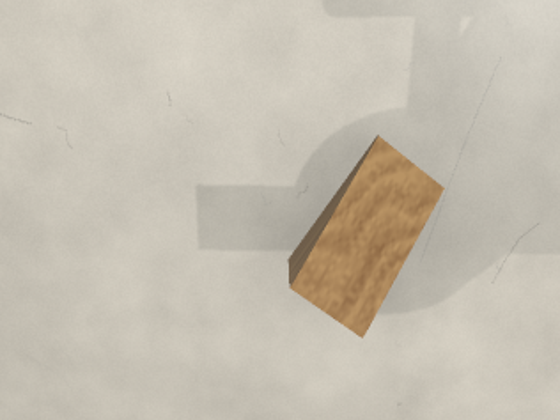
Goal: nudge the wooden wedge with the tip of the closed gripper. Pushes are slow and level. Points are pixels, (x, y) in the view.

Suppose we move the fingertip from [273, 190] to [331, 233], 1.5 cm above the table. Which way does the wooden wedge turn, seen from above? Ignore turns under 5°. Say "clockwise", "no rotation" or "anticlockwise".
no rotation
